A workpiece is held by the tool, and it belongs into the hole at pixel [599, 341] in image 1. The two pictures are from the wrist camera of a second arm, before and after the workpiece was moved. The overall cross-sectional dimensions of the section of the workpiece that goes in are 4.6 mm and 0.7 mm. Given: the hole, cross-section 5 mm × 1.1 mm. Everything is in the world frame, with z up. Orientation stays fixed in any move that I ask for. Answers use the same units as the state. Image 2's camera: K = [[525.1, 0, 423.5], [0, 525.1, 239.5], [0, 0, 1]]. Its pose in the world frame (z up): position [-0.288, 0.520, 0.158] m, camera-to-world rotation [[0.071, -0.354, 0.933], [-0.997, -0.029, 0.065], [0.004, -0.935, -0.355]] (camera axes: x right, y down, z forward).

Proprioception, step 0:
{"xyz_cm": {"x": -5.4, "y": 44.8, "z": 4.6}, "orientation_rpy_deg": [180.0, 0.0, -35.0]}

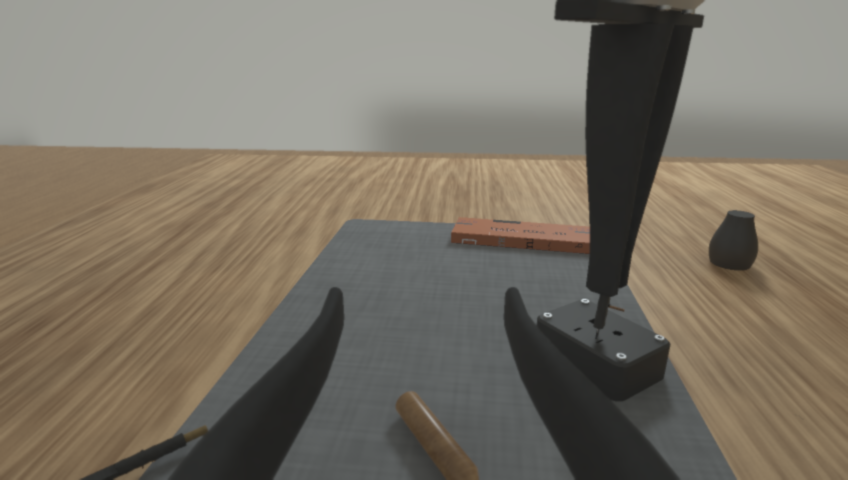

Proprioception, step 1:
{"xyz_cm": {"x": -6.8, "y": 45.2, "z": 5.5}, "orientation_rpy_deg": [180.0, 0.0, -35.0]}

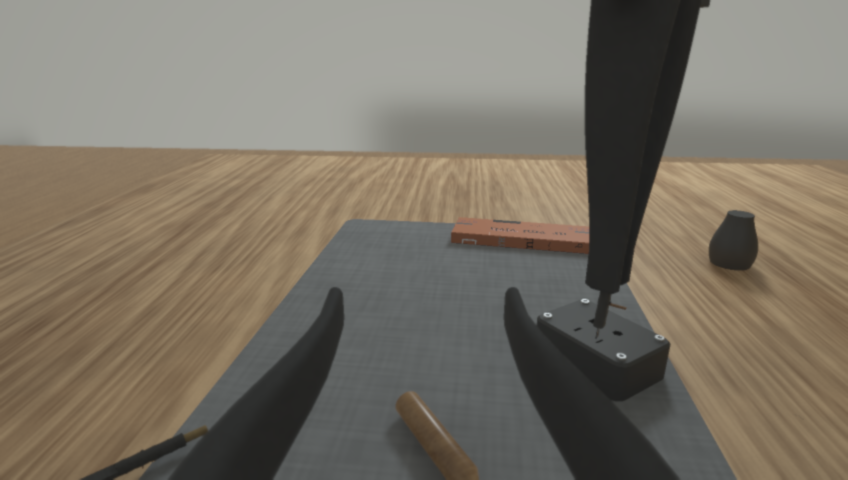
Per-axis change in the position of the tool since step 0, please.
{"x": -1.4, "y": 0.4, "z": 0.9}
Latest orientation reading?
[180.0, 0.0, -35.0]
